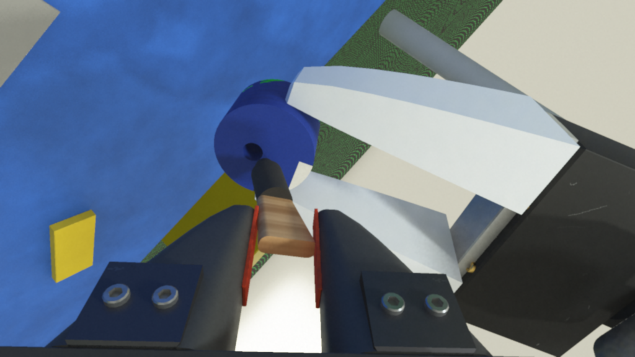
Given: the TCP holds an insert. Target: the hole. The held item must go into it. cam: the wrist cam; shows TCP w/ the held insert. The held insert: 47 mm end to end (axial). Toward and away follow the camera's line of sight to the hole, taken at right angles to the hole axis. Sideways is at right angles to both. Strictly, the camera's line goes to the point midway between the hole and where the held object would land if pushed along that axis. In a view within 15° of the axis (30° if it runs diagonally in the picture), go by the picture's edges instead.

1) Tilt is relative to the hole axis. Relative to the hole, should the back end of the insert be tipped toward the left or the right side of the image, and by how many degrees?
Toward the left side, 15.1 degrees

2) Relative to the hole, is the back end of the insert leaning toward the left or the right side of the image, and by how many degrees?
Toward the right side, 15.1 degrees

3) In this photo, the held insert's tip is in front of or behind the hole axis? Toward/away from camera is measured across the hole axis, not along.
behind

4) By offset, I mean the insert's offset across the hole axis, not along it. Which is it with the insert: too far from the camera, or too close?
Too far from the camera, 1.3 mm.

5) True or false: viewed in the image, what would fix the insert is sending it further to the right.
False

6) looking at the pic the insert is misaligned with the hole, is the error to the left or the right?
to the right

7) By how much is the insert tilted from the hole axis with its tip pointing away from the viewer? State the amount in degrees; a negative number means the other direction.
12.2
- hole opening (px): (252, 152)
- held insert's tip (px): (264, 165)
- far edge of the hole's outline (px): (249, 159)
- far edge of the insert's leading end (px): (261, 173)
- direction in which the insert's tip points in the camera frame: [-0.25, -0.45, 0.86]
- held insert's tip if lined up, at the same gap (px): (250, 156)
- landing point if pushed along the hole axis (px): (266, 161)
